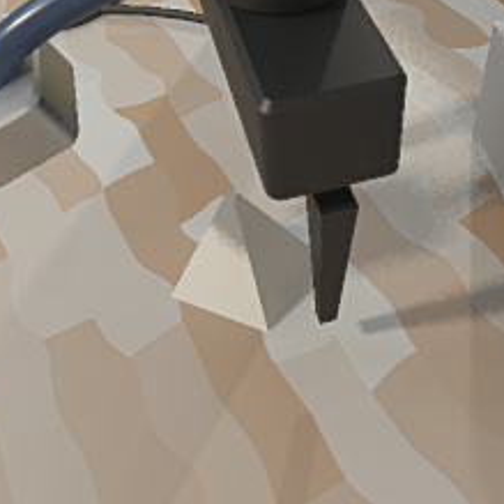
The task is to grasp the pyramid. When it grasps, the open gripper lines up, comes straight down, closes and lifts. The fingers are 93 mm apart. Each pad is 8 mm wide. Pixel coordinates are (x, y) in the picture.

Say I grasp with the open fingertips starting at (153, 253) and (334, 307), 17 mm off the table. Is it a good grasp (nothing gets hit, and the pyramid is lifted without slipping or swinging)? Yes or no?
Yes
